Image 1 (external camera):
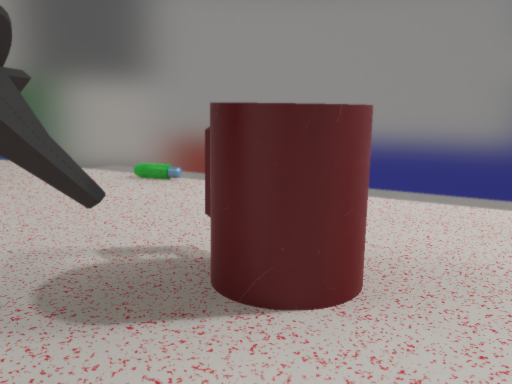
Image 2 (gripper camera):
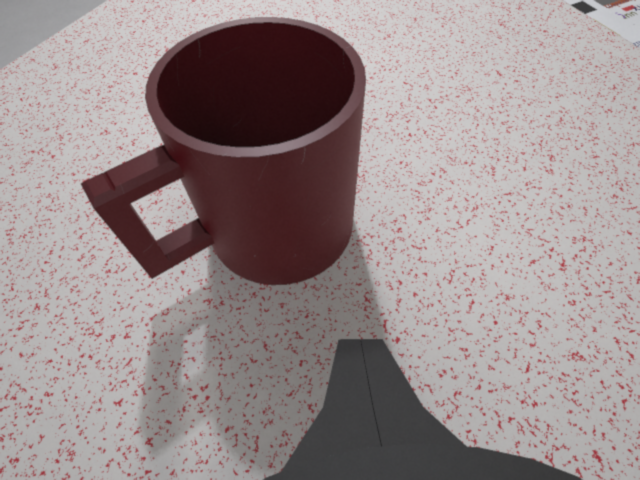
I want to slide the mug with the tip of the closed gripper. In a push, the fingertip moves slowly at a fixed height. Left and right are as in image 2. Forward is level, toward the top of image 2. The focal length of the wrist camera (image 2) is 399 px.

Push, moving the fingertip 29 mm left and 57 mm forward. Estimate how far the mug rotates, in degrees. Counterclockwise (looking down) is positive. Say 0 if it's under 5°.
0

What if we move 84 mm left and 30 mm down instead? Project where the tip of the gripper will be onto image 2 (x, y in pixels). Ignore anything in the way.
(126, 371)

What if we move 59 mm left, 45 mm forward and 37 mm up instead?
(152, 149)
